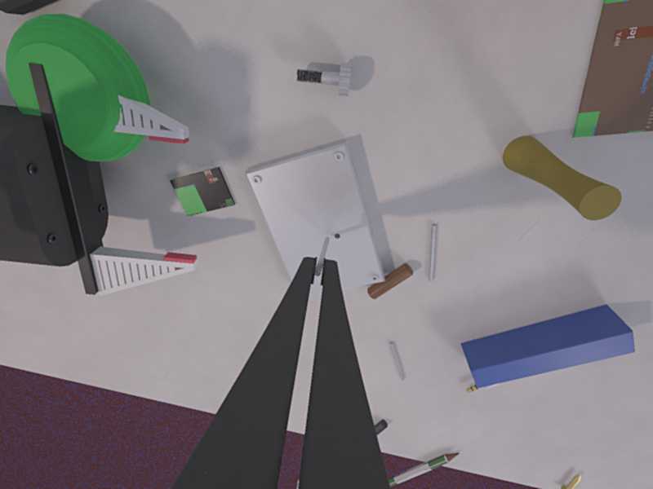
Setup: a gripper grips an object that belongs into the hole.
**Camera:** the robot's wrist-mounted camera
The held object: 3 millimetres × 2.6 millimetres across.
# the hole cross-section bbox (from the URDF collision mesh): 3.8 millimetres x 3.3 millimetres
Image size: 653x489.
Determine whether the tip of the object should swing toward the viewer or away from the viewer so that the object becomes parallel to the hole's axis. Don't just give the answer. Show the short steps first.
If it were straight, the object would be seen about 29° from end-on
It's seen about 25° from end-on
Its rear end leans 29 - 25 = 4° toward the viewer, so its tip points away from the viewer
Final answer: toward
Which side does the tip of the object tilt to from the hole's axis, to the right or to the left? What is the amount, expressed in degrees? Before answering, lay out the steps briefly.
Tip at x=327, y=238
30 mm back along its center line: x=320, y=263
If it were straight, that would be at x=323, y=267
The difference has a component of 3.3 px to the left
At about 1.99 px/mm, that's 3.3 / 1.99 = 1.7 mm
Its rear end leans asin(1.7 / 30) = 3° that way, so its tip points to the right
Final answer: 3 degrees right
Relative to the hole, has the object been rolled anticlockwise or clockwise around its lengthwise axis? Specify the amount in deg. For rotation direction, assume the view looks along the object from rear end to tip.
Hard to tell from this view: somewhere between 53 degrees clockwise and 2 degrees clockwise. A closer look or another angle would help.
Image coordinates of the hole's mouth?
x=337, y=236
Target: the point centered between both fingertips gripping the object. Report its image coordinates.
x=320, y=262
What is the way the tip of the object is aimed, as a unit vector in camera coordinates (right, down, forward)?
[0.12, -0.41, 0.90]
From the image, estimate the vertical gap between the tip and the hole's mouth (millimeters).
3.7
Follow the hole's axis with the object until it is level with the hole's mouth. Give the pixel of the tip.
x=327, y=235
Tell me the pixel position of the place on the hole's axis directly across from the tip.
x=337, y=239
